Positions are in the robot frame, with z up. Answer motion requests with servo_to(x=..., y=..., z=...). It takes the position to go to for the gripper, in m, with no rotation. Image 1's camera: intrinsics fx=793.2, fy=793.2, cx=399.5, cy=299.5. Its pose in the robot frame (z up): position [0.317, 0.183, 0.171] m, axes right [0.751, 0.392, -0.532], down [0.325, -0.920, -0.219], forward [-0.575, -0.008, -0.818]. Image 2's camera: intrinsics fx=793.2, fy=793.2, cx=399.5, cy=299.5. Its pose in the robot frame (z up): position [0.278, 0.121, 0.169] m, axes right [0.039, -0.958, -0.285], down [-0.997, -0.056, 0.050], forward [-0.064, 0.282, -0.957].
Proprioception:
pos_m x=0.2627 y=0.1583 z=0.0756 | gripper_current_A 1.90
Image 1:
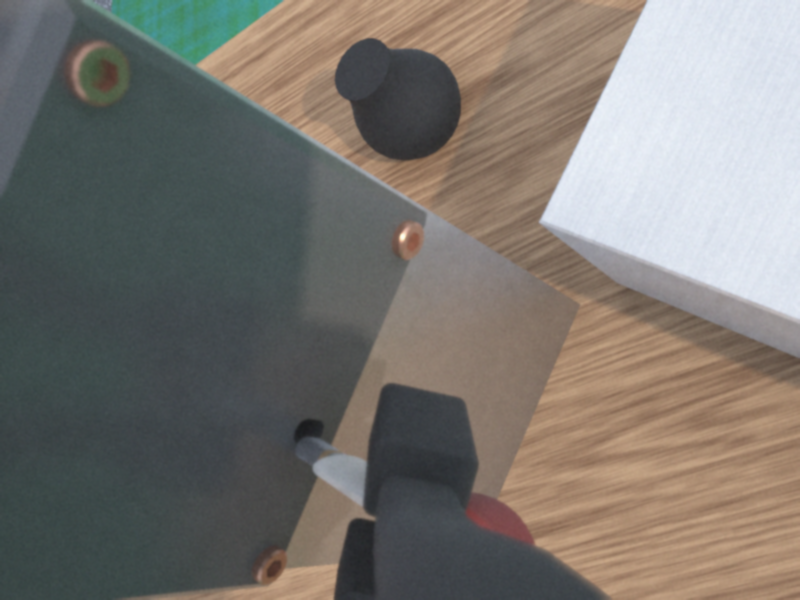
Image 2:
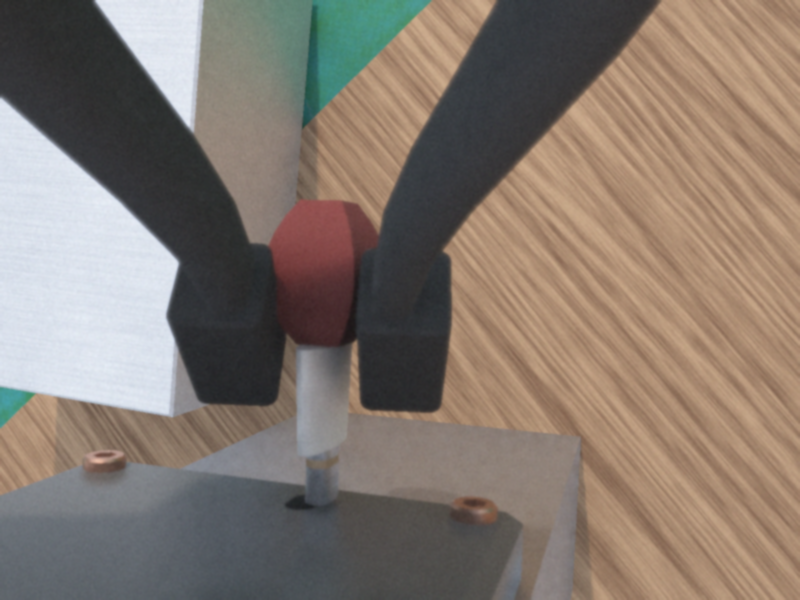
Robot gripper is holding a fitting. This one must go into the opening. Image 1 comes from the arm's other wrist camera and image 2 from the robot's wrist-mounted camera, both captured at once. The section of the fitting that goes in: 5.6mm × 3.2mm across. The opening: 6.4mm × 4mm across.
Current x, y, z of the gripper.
x=0.2627 y=0.1583 z=0.0756
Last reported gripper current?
1.90 A
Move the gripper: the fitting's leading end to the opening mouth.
servo_to(x=0.2622, y=0.1604, z=0.0761)
